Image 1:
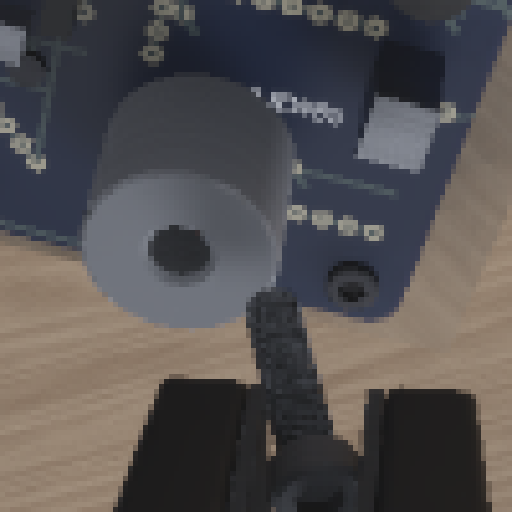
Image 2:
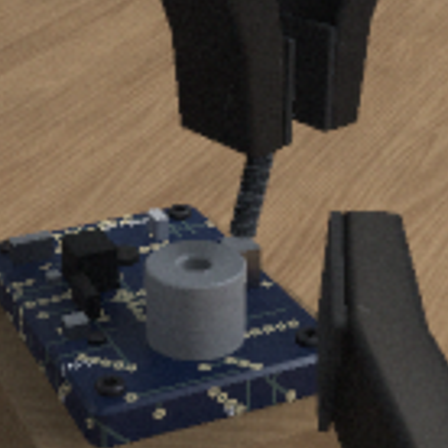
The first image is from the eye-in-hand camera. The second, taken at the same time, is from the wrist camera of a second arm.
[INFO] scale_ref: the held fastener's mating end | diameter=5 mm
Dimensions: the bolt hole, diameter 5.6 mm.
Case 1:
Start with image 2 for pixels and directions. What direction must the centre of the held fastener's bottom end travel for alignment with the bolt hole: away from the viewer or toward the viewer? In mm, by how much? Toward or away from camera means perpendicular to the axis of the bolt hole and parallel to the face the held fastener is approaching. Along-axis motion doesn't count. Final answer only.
Toward, 3.7 mm
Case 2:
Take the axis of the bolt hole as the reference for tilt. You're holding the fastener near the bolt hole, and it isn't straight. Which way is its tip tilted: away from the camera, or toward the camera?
toward
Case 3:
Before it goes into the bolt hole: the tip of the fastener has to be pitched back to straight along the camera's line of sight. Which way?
Away from the lens
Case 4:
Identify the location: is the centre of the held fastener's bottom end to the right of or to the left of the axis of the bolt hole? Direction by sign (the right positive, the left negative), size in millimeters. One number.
8.1
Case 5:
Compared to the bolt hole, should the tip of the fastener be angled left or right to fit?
Right.
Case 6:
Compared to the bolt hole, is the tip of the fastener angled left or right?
Left.
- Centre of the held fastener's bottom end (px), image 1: (271, 307)
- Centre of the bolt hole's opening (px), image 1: (178, 255)
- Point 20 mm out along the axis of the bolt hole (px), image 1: (145, 411)
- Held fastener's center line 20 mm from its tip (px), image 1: (312, 470)
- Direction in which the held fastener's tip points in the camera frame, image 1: [-0.14, -0.71, 0.69]
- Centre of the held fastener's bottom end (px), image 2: (241, 234)
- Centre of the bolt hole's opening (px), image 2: (195, 262)
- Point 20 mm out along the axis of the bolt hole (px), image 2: (194, 157)
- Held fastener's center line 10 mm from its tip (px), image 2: (254, 181)
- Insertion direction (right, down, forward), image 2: [0.04, 0.89, 0.46]
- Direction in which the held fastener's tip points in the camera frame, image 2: [-0.18, 0.93, 0.33]
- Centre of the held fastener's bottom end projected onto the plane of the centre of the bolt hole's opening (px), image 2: (241, 252)
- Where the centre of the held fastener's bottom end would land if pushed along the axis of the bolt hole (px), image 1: (275, 281)
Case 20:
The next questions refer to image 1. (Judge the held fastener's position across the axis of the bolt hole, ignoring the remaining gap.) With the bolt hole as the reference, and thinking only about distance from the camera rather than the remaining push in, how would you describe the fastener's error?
Further from the camera than the target
